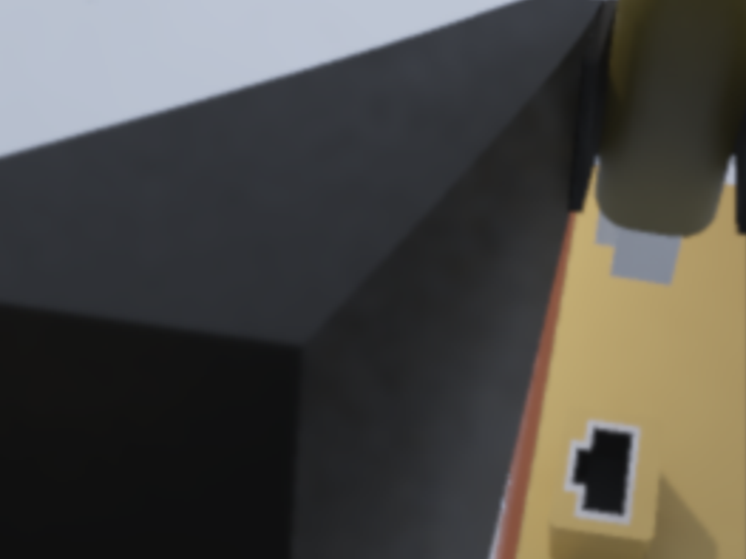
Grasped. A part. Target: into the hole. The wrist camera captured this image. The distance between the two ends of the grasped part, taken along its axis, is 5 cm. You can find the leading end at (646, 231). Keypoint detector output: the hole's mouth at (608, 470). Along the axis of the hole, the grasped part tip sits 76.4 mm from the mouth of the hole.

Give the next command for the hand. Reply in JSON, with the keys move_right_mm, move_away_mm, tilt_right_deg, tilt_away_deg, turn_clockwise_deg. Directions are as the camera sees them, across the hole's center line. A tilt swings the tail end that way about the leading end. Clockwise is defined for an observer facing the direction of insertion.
{"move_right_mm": -0.1, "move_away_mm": -3.2, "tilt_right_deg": -1, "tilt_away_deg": -4, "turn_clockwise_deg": 0}

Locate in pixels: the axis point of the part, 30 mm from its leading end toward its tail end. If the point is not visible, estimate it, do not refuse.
(679, 61)

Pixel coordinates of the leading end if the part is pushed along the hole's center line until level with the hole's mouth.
(612, 448)

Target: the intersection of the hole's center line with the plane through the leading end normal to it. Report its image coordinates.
(641, 259)

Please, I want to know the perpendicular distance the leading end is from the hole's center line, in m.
0.0032 m
